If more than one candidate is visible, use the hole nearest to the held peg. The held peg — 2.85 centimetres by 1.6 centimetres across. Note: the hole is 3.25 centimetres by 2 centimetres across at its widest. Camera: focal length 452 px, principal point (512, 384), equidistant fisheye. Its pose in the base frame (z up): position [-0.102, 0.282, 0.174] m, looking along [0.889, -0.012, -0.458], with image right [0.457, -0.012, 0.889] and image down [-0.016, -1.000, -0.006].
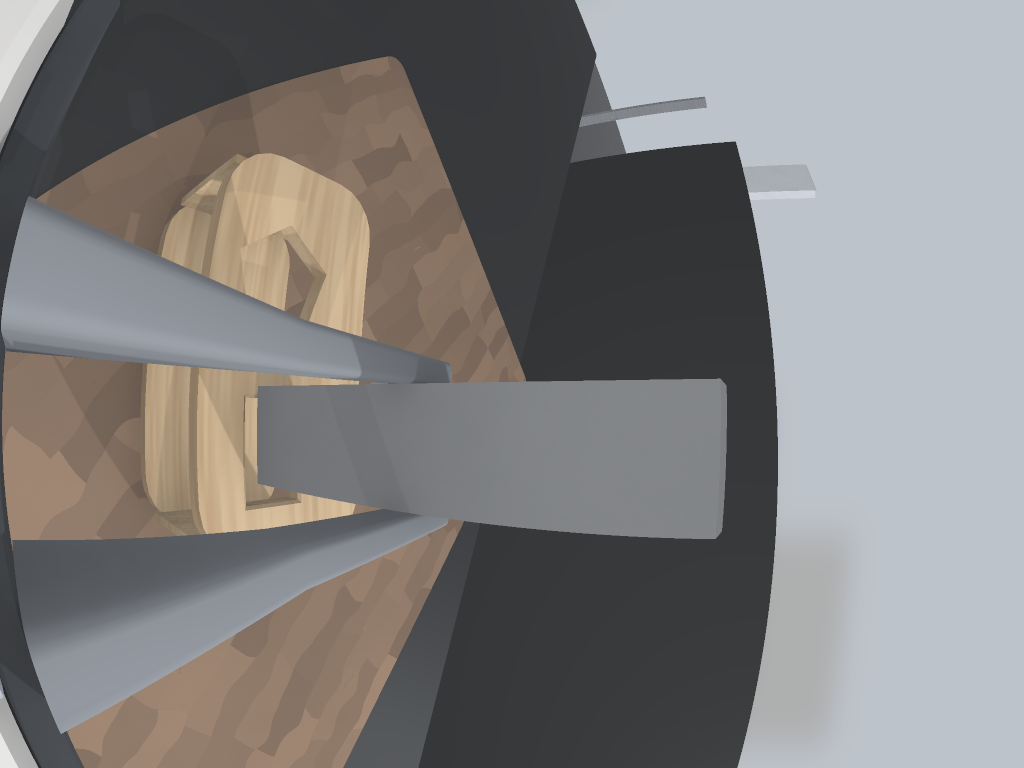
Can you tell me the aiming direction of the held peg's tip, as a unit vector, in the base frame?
[-0.10, -0.01, -1.00]
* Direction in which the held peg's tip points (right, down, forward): [-0.93, 0.01, 0.37]
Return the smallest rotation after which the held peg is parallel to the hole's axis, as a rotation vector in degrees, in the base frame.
[0, -6, 0]
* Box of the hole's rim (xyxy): [247, 397, 299, 507]
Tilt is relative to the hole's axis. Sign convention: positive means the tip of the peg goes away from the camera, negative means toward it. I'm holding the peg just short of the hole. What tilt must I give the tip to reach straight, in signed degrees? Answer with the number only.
5
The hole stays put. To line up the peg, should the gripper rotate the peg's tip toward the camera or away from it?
Rotate the tip 5° away from the camera.
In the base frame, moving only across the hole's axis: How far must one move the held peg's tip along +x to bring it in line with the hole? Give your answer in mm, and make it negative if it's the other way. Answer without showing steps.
-0.4
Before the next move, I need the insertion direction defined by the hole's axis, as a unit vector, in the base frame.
[0.00, 0.00, -1.00]
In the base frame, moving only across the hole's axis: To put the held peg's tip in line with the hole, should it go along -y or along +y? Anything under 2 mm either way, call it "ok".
-y
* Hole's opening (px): (273, 451)
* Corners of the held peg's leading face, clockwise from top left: (258, 390), (291, 392), (291, 475), (258, 478)
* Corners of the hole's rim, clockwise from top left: (247, 397), (299, 400), (299, 500), (247, 507)
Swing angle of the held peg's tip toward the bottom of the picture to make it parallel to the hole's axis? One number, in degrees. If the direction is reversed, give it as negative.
-2
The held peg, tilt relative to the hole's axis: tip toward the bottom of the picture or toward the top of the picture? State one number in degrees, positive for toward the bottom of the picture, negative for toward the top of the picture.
2
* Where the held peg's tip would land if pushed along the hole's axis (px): (273, 434)
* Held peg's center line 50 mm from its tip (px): (404, 445)
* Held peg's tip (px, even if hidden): (274, 434)
